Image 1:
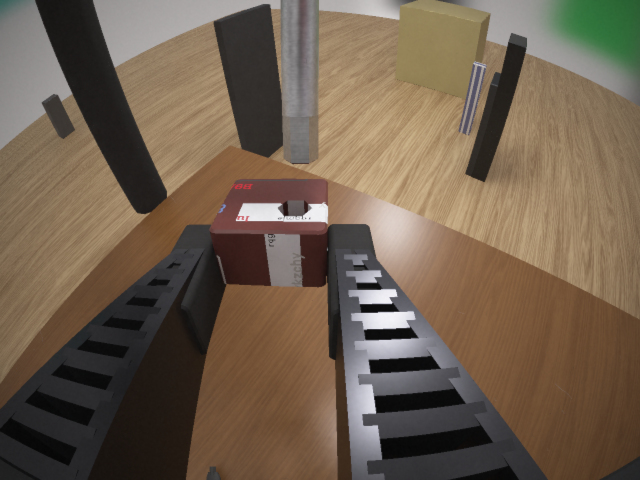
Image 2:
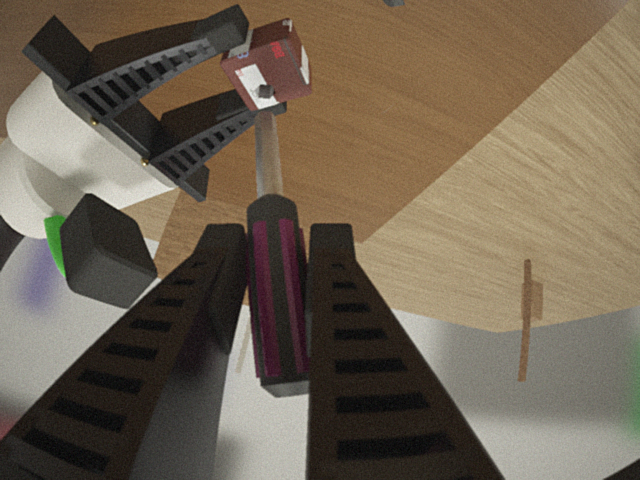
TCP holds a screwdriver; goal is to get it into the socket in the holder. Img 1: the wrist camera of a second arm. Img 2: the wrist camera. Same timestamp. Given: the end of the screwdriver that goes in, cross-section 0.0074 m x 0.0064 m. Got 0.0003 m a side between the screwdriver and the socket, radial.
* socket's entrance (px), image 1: (294, 208)
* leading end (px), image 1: (301, 160)
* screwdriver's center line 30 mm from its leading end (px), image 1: (299, 17)
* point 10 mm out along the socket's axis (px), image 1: (292, 168)
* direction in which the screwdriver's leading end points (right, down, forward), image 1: [0.00, 0.86, 0.51]
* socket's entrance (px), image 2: (264, 91)
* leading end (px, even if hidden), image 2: (265, 117)
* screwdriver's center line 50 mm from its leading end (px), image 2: (275, 251)
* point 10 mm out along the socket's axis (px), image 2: (262, 110)
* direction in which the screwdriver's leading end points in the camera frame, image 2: [-0.15, -0.89, 0.42]
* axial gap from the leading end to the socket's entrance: 11.9 mm
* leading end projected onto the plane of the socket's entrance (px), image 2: (267, 95)
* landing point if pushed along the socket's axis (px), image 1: (302, 207)

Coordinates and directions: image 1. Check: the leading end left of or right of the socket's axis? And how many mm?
right, 1.8 mm

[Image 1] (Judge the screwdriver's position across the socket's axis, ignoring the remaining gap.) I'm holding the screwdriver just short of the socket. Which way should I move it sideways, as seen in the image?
Left.

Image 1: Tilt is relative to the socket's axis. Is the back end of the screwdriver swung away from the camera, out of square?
Yes

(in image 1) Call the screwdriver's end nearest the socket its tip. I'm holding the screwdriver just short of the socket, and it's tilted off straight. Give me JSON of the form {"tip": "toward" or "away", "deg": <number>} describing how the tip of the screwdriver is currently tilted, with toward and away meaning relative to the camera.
{"tip": "toward", "deg": 6}

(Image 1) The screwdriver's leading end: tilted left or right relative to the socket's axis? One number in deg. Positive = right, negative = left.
-1

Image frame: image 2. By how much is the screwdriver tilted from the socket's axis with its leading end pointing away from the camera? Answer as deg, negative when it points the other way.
3

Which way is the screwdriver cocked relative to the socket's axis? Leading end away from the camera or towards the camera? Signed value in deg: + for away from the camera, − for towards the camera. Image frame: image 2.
3
